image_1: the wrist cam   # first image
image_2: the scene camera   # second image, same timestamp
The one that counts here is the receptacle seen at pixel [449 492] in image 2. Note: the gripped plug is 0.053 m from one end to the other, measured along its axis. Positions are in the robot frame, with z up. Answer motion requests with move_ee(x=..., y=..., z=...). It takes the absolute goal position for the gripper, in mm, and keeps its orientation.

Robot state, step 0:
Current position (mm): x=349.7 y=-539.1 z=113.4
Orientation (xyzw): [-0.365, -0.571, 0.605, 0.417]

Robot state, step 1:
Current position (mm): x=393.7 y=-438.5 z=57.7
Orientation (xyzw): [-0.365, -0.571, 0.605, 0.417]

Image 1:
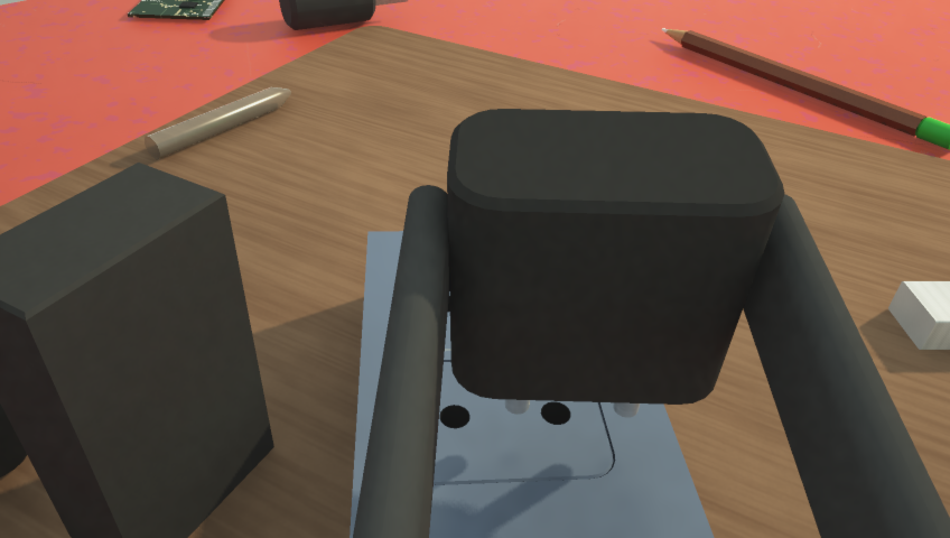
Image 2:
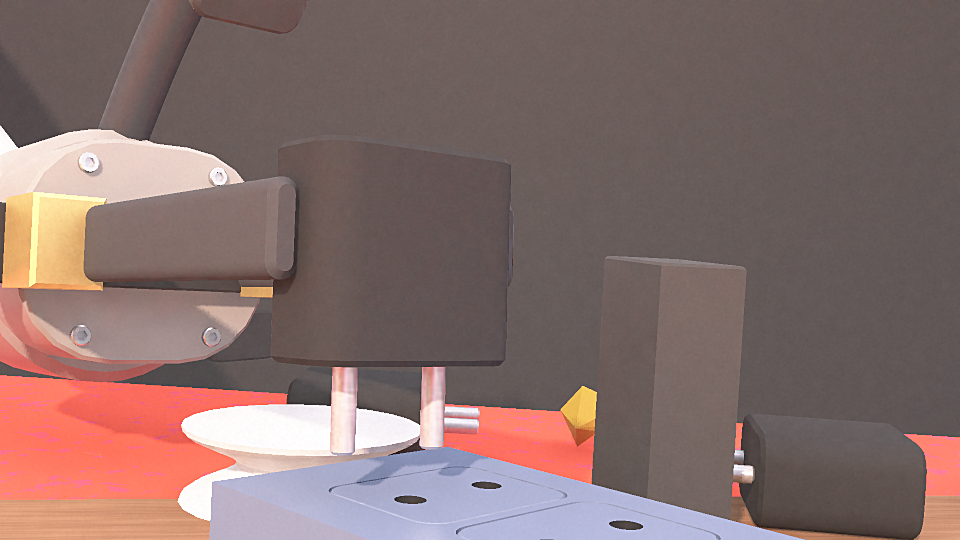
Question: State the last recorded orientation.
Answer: [-0.365, -0.571, 0.605, 0.417]
